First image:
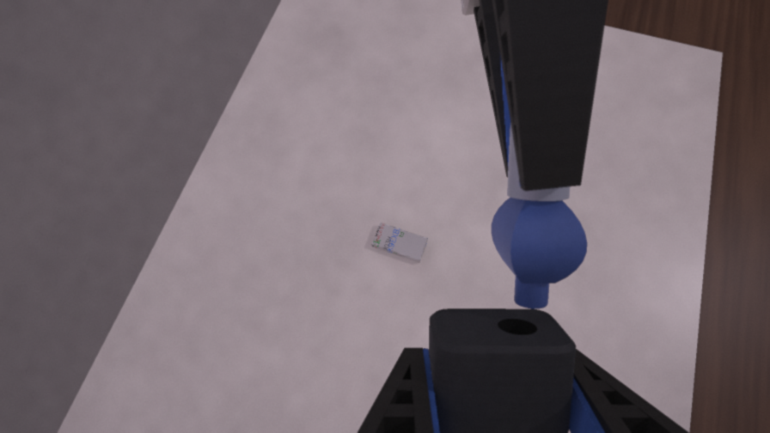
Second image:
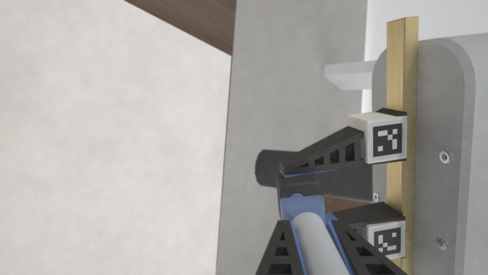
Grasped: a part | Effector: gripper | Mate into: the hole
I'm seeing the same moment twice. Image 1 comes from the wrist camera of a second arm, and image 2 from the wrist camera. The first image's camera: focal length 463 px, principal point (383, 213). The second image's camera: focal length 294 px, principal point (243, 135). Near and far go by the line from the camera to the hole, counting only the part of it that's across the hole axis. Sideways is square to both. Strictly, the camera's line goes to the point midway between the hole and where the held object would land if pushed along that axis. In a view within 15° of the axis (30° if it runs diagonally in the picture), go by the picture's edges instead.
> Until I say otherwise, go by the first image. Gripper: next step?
Shift the part 2.0 mm to the left and 3.6 mm toward the viewer. Then guide it straight in.
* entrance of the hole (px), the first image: (517, 326)
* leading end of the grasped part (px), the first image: (530, 302)
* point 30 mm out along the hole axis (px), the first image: (527, 147)
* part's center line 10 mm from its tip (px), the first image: (534, 247)
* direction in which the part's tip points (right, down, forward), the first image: [0.00, 0.98, 0.20]
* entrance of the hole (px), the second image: (303, 203)
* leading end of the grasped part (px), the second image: (296, 200)
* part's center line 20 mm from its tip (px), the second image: (308, 229)
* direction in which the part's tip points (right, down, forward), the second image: [0.01, -0.22, 0.98]
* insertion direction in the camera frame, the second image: [0.01, -0.22, 0.98]
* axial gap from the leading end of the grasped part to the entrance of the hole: 3.1 mm
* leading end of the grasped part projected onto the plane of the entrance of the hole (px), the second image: (295, 196)
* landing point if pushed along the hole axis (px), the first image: (529, 319)
